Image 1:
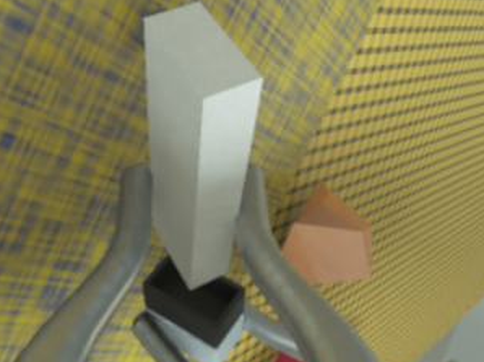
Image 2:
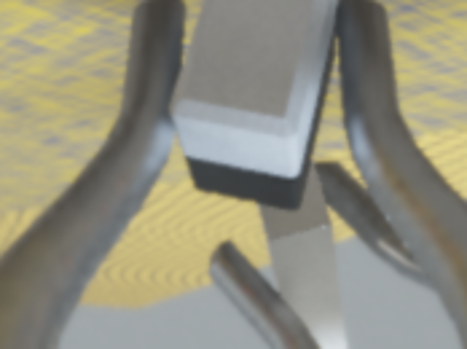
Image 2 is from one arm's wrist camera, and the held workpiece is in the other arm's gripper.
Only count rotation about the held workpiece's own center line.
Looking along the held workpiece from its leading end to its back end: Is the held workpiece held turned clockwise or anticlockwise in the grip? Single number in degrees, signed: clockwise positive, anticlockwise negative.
27
